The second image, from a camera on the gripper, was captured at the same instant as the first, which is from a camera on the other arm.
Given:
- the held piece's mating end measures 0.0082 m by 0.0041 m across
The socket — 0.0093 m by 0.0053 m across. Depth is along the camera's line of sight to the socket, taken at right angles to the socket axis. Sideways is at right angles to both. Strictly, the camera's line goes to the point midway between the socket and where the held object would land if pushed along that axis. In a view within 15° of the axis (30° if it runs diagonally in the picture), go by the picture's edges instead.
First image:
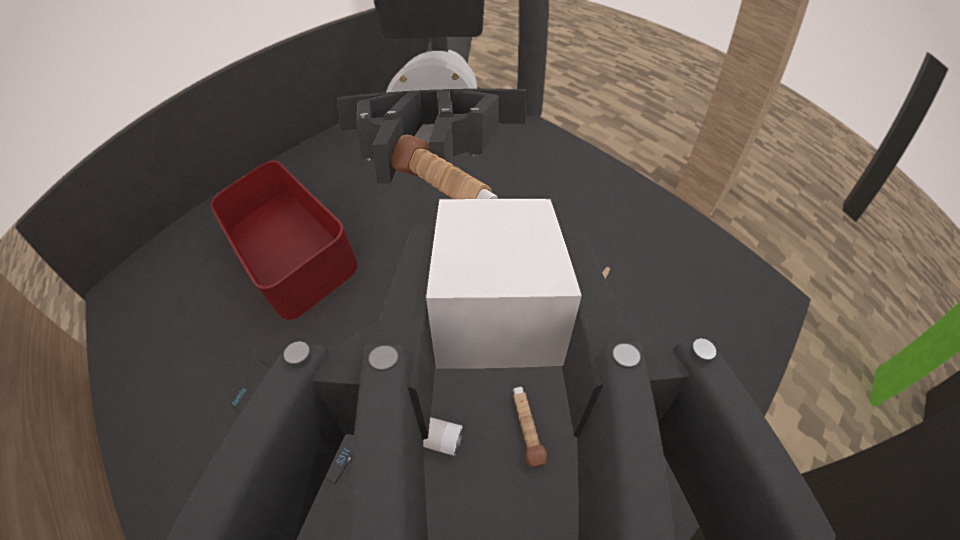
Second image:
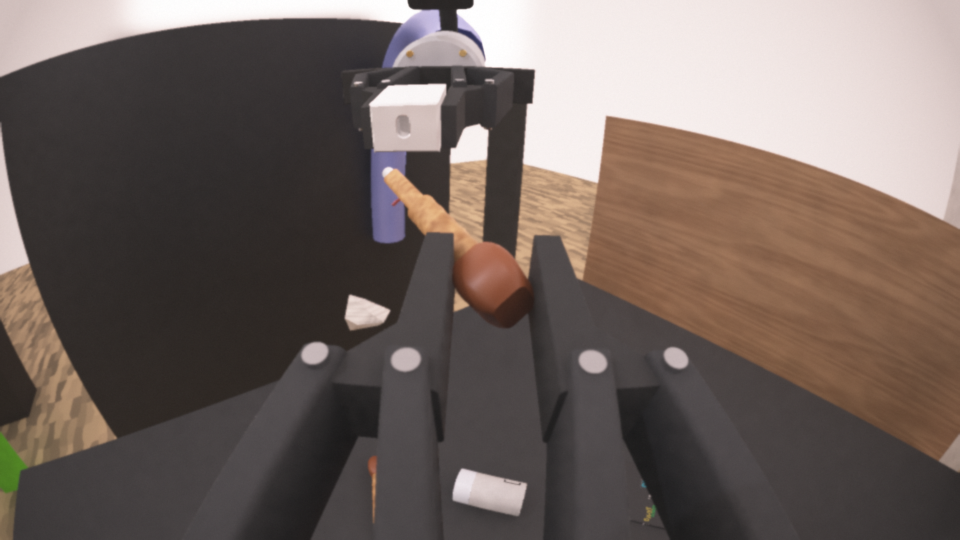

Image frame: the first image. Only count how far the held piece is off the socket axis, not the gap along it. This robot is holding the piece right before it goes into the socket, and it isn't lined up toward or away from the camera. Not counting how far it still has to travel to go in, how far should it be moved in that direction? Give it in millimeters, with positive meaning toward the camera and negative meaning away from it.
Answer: +9.0 mm

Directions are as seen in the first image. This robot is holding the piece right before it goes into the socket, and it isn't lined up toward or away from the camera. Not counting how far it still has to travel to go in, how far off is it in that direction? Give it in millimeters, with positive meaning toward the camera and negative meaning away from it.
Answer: -9.0 mm

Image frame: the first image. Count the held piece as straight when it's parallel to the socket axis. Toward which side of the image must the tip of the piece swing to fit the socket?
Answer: Left

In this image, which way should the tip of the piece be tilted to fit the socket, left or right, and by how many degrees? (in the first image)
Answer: Left, 33 degrees

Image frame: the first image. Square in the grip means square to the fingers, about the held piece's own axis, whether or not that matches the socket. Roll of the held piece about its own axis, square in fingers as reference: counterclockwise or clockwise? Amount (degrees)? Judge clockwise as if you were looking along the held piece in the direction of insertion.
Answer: counterclockwise, 30°

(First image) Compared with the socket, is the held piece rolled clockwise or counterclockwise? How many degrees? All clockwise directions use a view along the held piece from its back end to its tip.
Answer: counterclockwise, 30°
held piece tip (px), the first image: [490, 206]
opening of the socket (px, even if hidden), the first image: [495, 230]
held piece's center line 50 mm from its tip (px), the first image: [423, 163]
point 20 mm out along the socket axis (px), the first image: [492, 193]
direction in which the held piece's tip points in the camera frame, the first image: [0.56, 0.50, -0.66]
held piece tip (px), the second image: [390, 176]
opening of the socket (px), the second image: [403, 126]
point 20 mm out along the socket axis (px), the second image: [393, 143]
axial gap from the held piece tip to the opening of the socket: 28.0 mm
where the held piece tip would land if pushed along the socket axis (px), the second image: [404, 147]
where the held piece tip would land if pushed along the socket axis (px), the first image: [494, 257]
